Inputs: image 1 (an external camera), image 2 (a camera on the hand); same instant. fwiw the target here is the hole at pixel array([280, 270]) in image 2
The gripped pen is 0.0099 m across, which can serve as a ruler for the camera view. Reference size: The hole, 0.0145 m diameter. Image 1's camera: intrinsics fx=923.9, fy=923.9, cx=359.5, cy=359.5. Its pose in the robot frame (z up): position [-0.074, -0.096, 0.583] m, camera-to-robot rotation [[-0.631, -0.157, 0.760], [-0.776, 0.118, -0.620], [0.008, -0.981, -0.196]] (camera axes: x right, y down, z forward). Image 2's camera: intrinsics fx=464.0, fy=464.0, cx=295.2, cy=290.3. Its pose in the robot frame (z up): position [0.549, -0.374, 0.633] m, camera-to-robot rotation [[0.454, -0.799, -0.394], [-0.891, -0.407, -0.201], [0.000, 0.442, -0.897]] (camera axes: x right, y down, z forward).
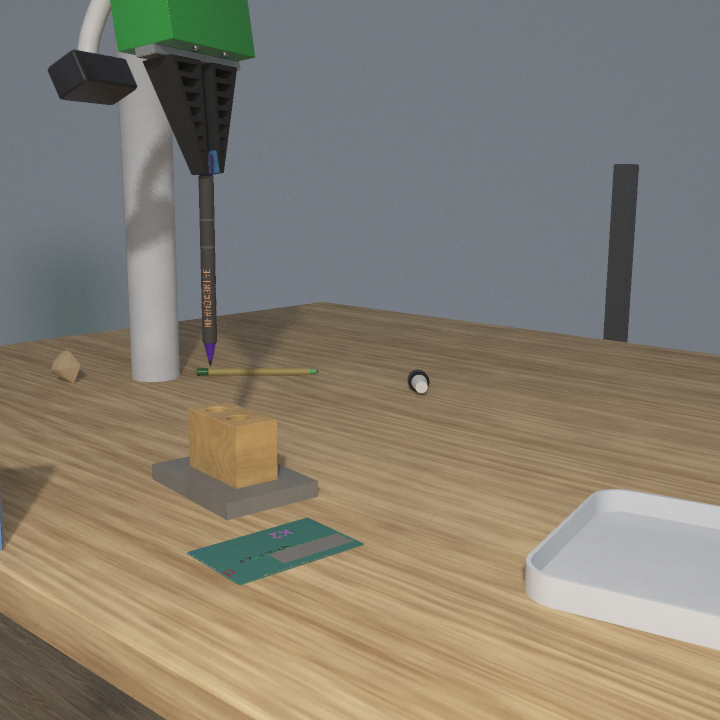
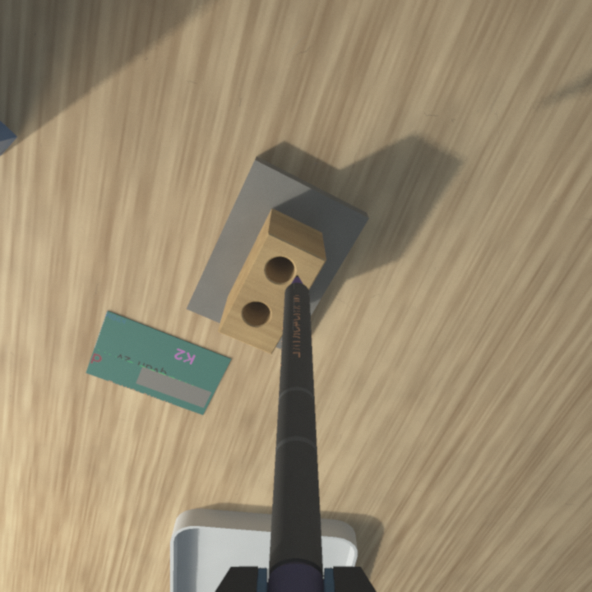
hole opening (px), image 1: (216, 409)
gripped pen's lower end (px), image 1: (210, 366)
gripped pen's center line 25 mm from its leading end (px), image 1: (209, 330)
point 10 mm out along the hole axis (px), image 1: (216, 395)
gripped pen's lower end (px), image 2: (297, 275)
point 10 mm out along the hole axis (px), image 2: (279, 278)
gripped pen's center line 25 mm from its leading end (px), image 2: (297, 303)
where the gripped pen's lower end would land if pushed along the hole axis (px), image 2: (297, 252)
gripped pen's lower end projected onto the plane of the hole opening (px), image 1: (211, 405)

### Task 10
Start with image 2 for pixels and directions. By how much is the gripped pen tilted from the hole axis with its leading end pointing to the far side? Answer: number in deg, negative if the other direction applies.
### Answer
0

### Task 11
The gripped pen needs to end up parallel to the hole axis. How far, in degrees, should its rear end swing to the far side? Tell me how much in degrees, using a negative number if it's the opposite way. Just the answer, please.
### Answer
0

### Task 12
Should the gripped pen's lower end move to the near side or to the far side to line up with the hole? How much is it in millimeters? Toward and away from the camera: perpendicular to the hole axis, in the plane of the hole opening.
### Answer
10.0 mm to the far side

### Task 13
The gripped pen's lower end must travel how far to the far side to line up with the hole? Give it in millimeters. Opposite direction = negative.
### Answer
10.0

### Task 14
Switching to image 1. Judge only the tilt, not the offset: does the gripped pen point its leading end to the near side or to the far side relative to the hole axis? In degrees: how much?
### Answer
0°
